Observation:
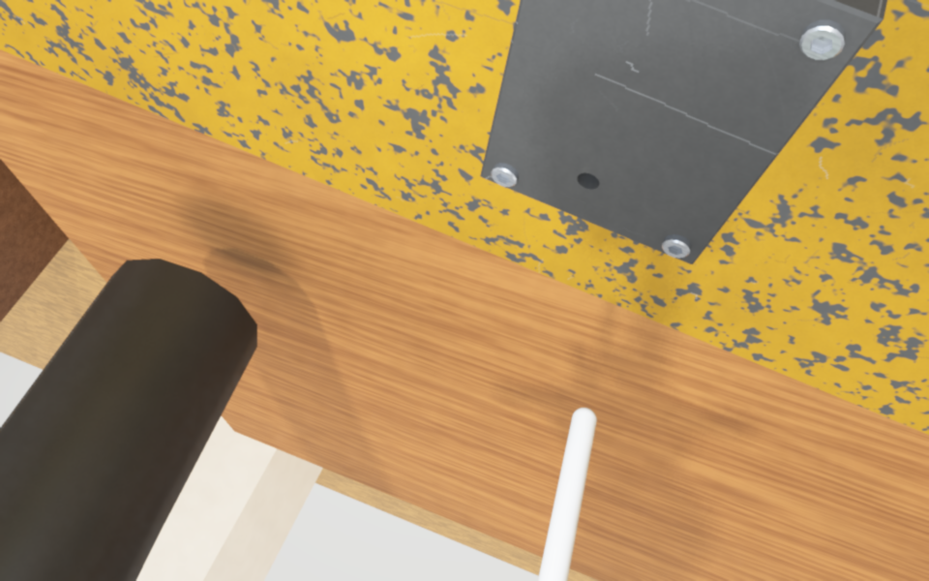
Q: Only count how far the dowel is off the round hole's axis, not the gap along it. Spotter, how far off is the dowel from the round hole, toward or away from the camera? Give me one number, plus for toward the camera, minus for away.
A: -7.0 mm
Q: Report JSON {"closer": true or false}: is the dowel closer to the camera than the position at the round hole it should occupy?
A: {"closer": false}
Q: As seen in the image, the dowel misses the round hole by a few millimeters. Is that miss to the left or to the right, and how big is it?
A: To the right, 15.4 mm
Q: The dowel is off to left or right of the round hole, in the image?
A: Right
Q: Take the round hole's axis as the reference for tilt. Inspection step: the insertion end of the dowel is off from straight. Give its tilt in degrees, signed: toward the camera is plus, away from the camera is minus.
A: -13°
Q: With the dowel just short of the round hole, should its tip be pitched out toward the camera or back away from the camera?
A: Out toward the camera
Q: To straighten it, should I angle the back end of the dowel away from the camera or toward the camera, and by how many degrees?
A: Away from the camera, 13 degrees
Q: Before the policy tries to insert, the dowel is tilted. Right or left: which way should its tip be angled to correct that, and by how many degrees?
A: Right, 6 degrees
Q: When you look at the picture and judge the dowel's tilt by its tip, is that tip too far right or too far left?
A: The tip is too far left.
